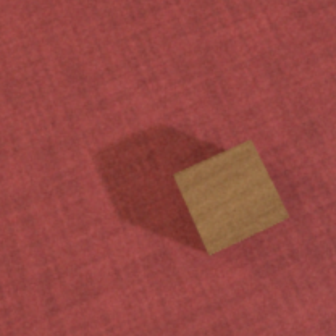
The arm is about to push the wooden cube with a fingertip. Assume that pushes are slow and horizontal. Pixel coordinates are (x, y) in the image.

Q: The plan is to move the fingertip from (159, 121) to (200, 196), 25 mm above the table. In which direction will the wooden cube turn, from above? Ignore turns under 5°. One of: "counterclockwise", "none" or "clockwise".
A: counterclockwise
